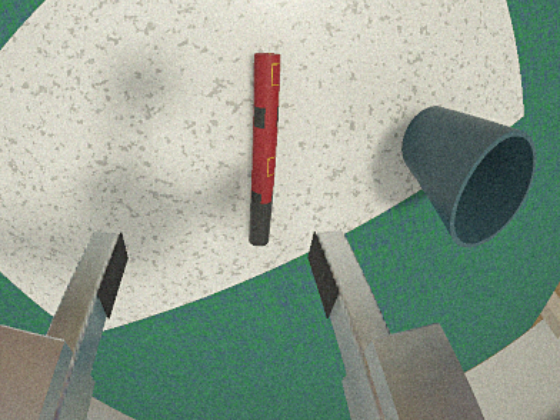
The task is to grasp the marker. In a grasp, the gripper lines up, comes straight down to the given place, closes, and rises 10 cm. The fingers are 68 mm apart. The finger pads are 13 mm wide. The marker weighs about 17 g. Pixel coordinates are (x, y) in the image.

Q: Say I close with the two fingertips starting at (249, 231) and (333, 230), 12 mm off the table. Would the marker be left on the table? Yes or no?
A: Yes
